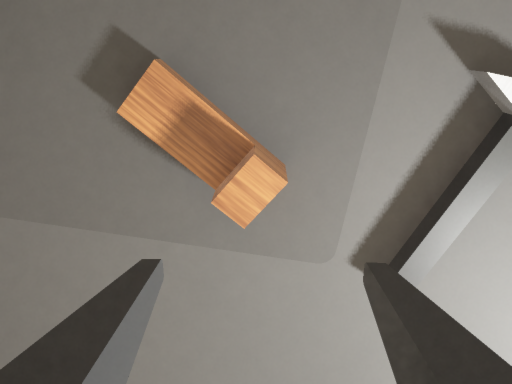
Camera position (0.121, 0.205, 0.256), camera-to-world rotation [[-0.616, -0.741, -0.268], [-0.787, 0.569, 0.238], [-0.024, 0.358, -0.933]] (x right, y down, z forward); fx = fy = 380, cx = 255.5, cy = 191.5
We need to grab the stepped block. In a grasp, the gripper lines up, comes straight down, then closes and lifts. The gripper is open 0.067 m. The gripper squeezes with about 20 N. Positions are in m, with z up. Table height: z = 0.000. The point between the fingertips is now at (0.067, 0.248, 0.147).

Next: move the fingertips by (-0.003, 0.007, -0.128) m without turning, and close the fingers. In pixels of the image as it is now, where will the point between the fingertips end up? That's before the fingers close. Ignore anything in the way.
(258, 170)

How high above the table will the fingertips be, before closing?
0.019 m

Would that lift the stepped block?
Yes.

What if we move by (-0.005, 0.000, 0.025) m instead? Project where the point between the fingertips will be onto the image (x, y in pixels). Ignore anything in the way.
(273, 331)

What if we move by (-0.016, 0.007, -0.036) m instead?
(273, 257)

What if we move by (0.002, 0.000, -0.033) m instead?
(261, 222)

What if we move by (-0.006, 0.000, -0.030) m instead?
(272, 239)

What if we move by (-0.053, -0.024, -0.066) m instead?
(362, 245)

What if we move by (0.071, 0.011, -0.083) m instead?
(159, 89)

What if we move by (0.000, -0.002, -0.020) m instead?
(266, 238)

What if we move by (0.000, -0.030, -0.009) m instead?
(334, 207)
